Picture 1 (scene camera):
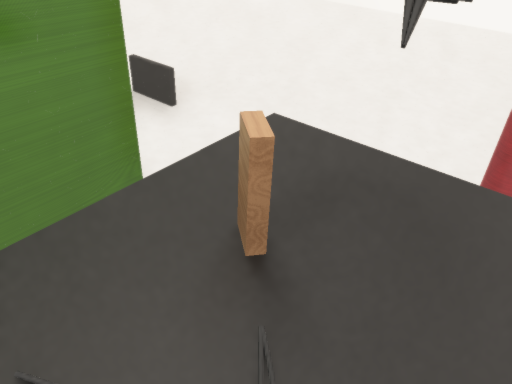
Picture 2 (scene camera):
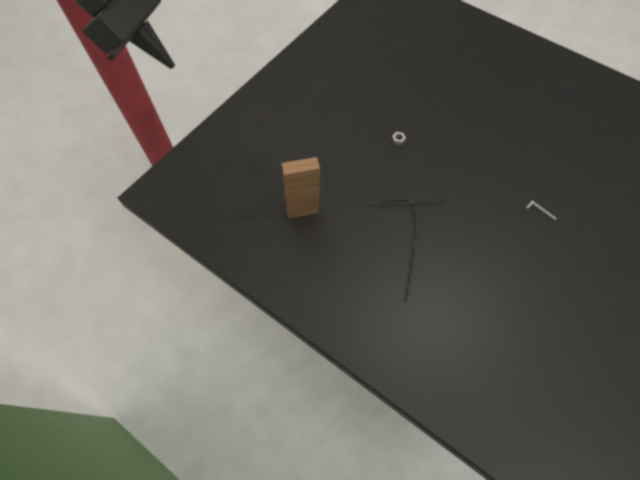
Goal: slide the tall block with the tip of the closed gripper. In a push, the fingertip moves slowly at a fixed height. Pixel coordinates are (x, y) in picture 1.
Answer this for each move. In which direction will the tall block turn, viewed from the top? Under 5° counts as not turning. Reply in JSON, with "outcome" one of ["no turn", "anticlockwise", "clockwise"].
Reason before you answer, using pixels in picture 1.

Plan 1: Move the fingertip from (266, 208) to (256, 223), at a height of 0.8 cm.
Center of mass: (253, 185)
The line of the push goes through the center of mass.
The fingertip meets that side 57° from head-on, so it slides along it, and the force ends up right of the center of mass.
That turns it counterclockwise.
Answer: {"outcome": "anticlockwise"}
